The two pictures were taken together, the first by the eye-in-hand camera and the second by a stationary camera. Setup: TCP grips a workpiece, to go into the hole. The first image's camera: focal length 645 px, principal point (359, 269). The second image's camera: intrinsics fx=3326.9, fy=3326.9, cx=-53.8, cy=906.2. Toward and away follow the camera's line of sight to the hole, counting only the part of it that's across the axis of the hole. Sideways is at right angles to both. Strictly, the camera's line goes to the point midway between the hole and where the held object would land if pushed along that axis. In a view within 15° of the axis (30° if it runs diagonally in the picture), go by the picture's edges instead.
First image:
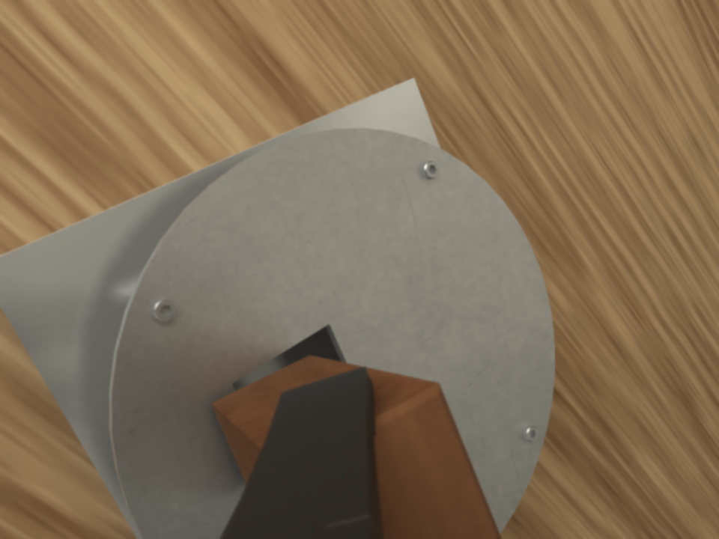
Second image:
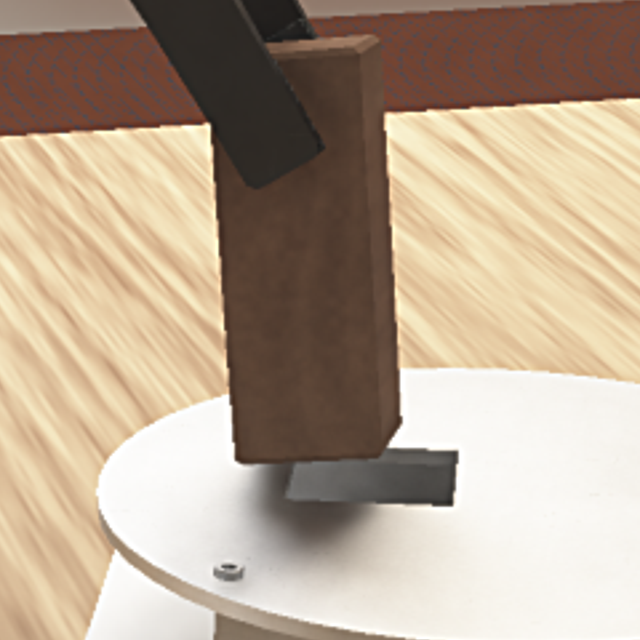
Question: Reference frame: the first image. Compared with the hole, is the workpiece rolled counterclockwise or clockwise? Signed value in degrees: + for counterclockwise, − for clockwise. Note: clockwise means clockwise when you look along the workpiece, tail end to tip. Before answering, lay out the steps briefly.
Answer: Across its tip, its midline runs from (236, 450) to (324, 404)
Matched to the hole, that would run from (238, 453) to (322, 401)
So it's rolled about 5° clockwise
Answer: -5
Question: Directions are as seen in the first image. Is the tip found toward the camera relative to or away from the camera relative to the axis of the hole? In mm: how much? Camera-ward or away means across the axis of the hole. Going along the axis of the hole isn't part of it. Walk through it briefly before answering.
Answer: The first image: tip at (281, 426), hole at (306, 402)
The second image: tip at (319, 448), hole at (373, 474)
Let g be the gap along the axis, d the offset away from the first image's camera, and s the offset downward in the first image
s ≈ 8.4 mm
In the first image it looks -3.2 mm out along the axis: 0.48 g + 0.88 d - 0.04 s = -3.2
In the second image it looks 4.4 mm out along the axis: 0.94 g - 0.29 d - 0.18 s = 4.4
Solving: g = 4.5 mm, d = -5.7 mm
Answer: toward, 5.7 mm
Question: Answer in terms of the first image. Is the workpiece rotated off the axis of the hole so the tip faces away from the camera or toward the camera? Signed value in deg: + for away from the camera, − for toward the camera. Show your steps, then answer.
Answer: If it were straight, the workpiece would be seen about 28° from end-on
It's seen about 17° from end-on
Its tail end leans 28 - 17 = 11° toward the camera, so its tip points away from the camera
Answer: +11
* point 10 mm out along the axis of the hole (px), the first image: (323, 409)
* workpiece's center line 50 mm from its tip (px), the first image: (349, 472)
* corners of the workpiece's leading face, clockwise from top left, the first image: (216, 404), (306, 361), (342, 447), (256, 495)
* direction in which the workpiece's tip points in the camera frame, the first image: [-0.36, 0.06, 0.93]
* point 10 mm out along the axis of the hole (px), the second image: (375, 422)
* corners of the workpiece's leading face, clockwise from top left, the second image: (264, 438), (395, 432), (377, 458), (242, 465)
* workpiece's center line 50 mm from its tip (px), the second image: (302, 175)
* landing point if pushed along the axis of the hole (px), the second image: (318, 471)
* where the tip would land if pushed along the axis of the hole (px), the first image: (274, 422)
